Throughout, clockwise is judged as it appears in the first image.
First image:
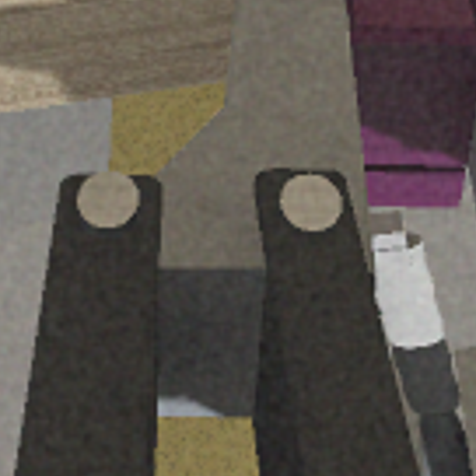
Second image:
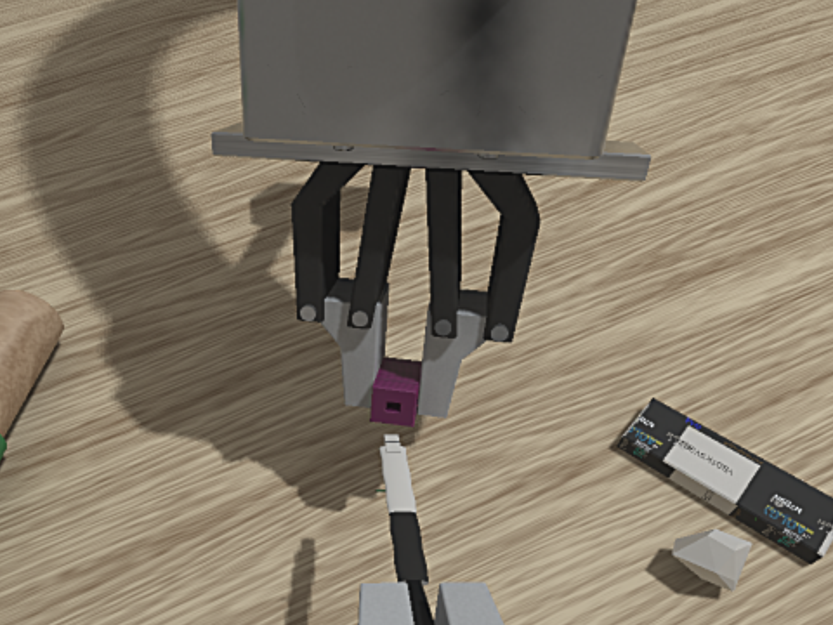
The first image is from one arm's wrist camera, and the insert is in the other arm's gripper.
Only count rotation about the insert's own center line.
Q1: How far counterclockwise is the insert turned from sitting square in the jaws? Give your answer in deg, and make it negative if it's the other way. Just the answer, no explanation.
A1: 0
